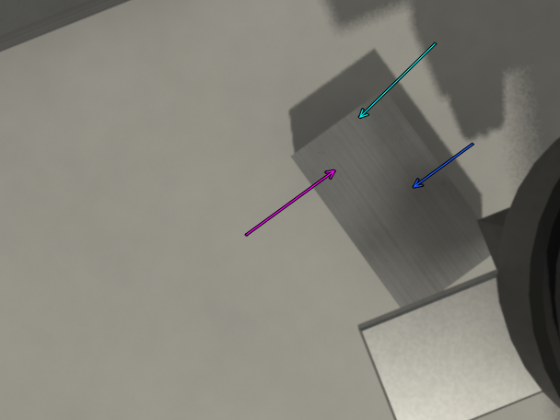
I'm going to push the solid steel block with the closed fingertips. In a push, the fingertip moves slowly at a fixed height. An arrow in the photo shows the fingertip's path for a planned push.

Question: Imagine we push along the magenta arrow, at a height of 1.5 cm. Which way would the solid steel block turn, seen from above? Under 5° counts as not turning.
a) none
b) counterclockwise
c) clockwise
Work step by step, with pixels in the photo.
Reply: The push goes from [246, 234] to [334, 170].
In the photo, it goes mostly right.
The center of mass is at [391, 201].
The push's line passes above the center of mass.
Pushing right, above the center of mass, turns it clockwise.
Answer: c
